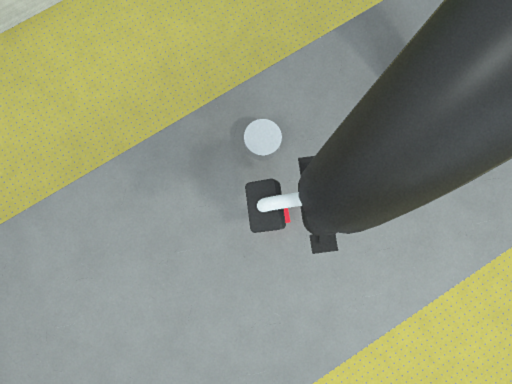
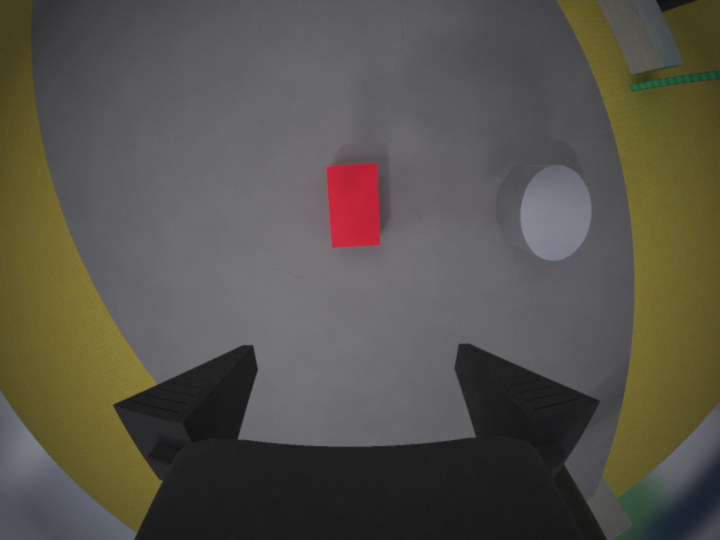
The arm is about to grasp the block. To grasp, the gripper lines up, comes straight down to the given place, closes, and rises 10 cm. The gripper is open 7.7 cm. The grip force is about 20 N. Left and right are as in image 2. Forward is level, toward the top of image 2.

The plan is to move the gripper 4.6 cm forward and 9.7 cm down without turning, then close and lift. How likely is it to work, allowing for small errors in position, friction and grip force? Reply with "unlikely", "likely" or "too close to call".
likely

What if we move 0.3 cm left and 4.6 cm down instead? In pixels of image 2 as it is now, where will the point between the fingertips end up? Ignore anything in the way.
(350, 308)

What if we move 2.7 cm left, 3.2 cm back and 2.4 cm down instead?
(302, 384)

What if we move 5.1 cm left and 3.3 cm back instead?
(243, 415)

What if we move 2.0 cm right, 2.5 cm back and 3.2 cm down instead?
(395, 362)

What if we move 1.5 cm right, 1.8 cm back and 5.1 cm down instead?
(382, 334)

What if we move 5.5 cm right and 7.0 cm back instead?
(461, 459)

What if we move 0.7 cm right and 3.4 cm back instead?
(373, 422)

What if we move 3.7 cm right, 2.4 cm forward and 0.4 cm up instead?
(463, 305)
